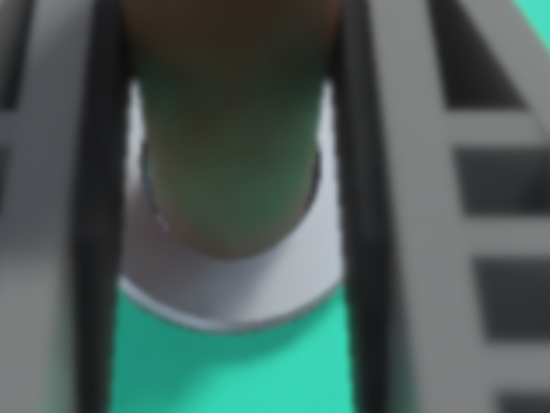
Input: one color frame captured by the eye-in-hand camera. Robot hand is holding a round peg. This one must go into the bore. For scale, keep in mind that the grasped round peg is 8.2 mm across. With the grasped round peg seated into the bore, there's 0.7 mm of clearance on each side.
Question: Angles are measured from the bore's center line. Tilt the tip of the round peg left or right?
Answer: Left
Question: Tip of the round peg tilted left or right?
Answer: Right
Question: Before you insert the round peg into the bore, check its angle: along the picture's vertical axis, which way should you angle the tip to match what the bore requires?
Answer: Up
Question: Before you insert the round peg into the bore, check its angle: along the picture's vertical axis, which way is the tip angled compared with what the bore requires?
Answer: Down
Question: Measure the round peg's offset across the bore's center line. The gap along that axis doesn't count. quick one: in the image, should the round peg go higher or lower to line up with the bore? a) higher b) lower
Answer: a
